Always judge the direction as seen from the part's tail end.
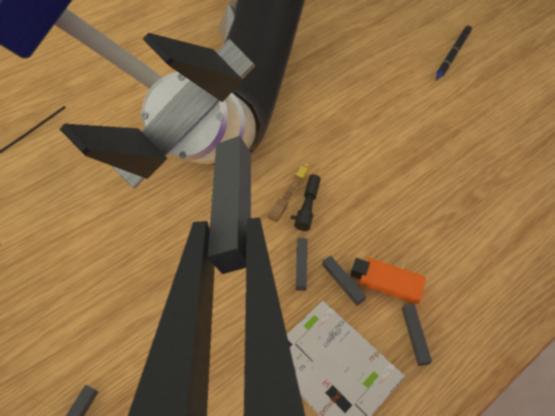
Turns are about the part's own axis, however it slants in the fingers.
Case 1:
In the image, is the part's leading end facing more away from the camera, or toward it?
Away
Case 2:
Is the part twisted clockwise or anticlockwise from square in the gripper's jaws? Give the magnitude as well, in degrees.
19.3° anticlockwise
